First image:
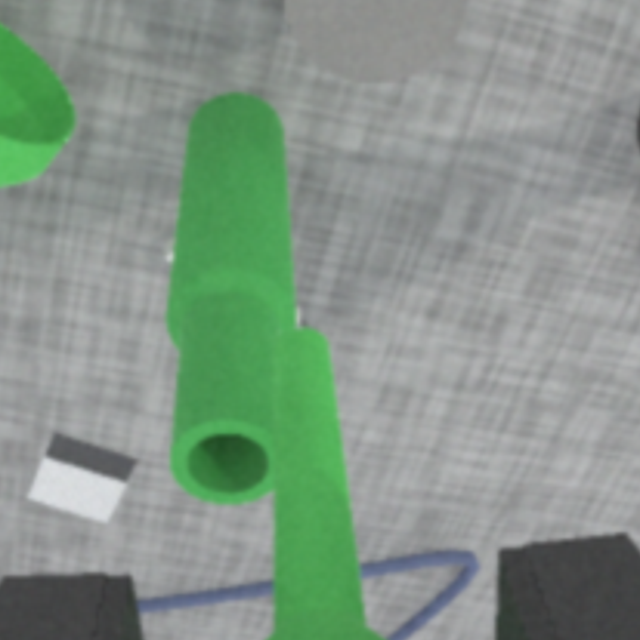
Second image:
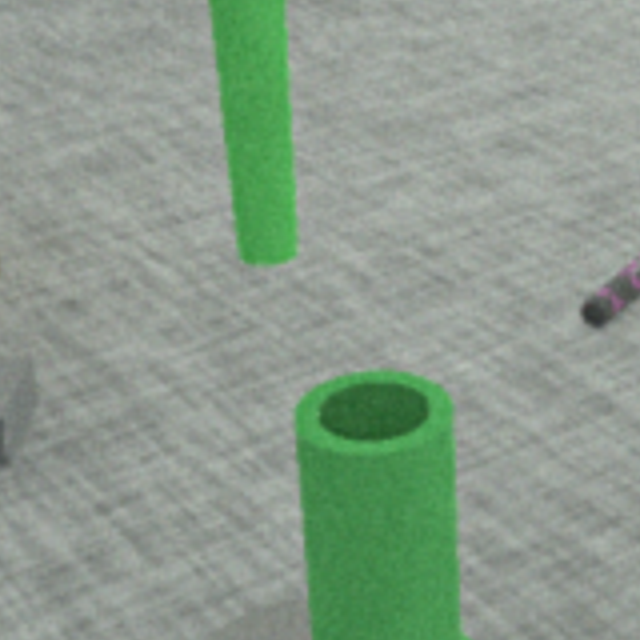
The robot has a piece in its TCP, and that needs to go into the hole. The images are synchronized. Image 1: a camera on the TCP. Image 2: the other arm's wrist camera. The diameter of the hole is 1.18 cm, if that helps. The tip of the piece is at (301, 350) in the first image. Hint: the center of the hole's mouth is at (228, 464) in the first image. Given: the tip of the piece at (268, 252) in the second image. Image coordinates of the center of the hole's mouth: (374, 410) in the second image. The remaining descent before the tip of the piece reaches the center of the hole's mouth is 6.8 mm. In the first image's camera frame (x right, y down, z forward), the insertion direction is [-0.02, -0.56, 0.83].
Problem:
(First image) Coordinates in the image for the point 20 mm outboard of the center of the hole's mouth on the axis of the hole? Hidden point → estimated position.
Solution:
(226, 569)
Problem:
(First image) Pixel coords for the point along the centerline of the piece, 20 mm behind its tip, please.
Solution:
(309, 461)
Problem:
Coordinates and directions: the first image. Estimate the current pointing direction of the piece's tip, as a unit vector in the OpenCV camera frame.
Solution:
[-0.02, -0.56, 0.83]
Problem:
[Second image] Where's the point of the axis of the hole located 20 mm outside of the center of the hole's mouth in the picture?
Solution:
(364, 238)
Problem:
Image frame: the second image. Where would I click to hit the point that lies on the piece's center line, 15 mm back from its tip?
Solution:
(258, 131)
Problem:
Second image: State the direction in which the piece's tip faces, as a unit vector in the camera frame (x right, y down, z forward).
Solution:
[-0.01, 0.90, 0.44]
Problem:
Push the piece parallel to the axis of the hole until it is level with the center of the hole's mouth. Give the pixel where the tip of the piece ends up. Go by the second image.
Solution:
(272, 305)
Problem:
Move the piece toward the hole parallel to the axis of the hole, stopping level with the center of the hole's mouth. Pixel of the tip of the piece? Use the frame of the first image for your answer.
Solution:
(299, 318)
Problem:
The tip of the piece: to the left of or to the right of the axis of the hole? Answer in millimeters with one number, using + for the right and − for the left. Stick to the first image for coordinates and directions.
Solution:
10
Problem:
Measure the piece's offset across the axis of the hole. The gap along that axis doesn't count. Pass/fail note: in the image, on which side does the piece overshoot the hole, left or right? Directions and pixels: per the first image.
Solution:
Right
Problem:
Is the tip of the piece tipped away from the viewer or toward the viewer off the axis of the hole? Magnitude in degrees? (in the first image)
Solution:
0°
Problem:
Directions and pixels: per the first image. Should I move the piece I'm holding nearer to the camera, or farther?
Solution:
I should move it farther.
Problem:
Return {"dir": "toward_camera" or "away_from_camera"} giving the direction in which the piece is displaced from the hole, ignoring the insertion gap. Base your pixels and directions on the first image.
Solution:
{"dir": "toward_camera"}
